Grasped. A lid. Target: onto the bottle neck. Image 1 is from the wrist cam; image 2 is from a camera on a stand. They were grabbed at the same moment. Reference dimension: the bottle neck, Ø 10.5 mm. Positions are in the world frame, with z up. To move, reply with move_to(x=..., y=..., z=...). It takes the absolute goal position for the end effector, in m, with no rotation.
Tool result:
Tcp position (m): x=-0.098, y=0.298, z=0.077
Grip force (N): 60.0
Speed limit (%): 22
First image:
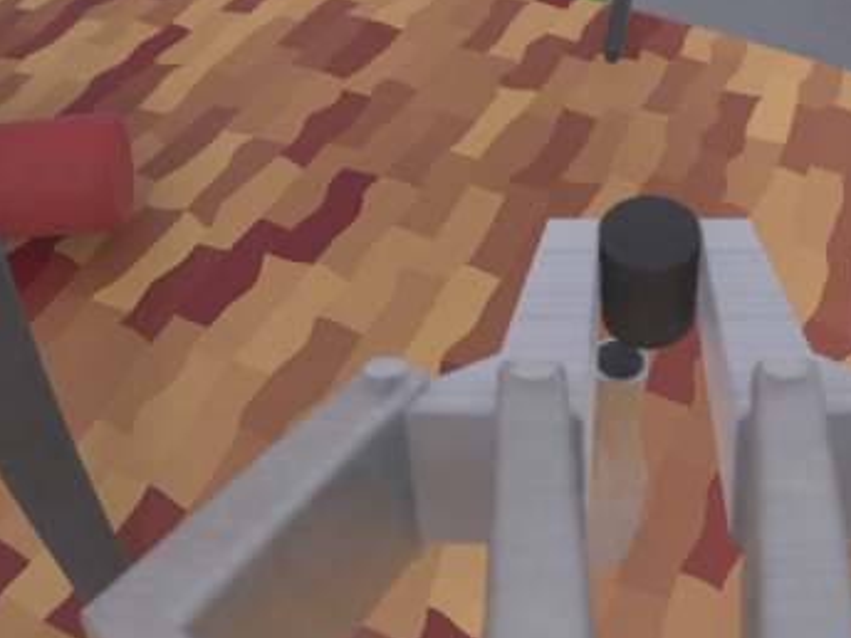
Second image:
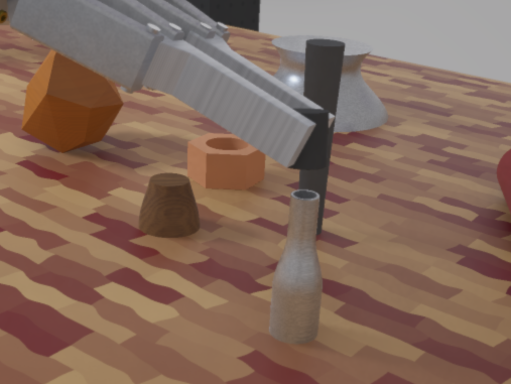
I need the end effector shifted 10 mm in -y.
move_to(x=-0.098, y=0.288, z=0.077)
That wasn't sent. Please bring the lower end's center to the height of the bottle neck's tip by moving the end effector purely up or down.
move_to(x=-0.098, y=0.298, z=0.065)
